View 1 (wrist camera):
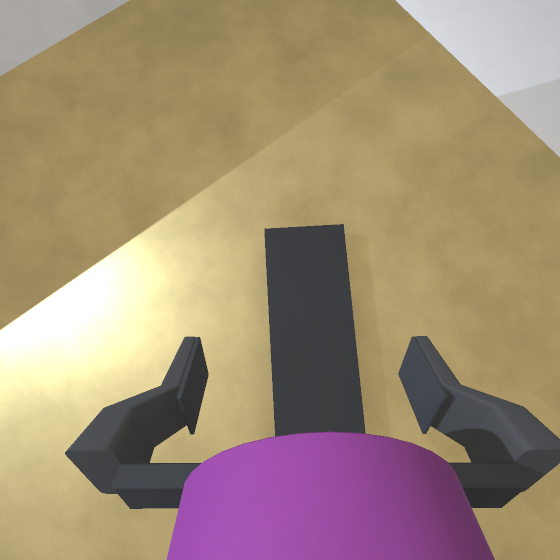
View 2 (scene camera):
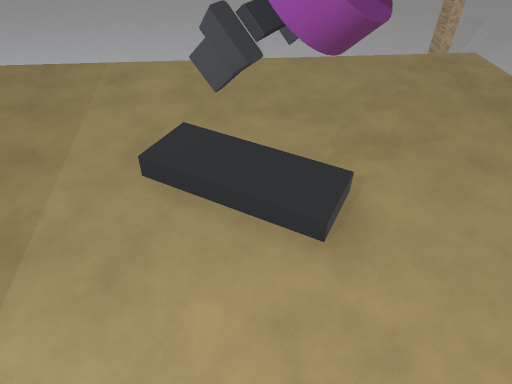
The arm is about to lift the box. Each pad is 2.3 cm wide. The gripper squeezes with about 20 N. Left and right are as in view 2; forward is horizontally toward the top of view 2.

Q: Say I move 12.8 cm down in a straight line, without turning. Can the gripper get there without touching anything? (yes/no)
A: no
